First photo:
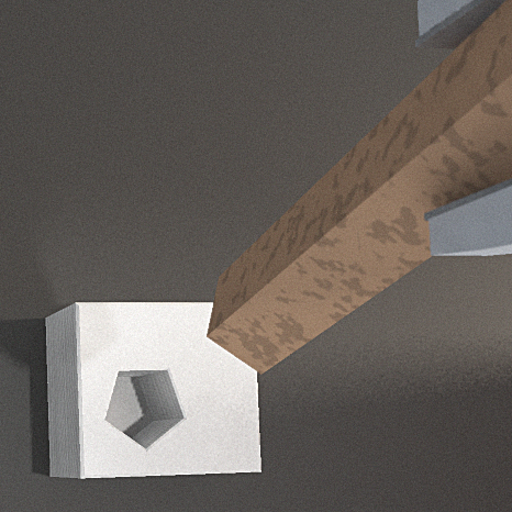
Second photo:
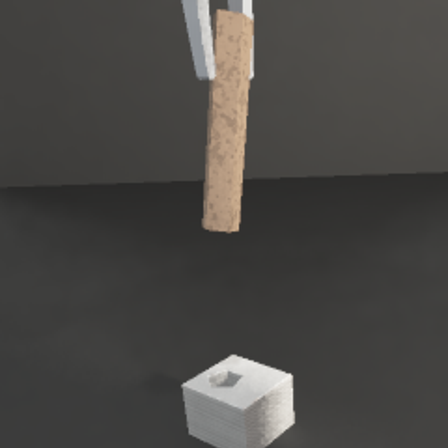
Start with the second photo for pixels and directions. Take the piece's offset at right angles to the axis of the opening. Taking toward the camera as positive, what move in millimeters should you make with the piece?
11.9 mm
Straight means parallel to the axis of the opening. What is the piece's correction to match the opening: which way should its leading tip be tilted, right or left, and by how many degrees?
Right, 9 degrees
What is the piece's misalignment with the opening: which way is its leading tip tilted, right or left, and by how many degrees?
Left, 9 degrees
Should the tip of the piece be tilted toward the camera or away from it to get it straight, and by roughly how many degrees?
Away from the camera, 7°
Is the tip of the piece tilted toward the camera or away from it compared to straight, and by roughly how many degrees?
Toward the camera, 7°
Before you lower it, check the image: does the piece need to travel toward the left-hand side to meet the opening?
Yes
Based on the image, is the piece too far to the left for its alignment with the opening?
No
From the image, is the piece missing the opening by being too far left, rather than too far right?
No
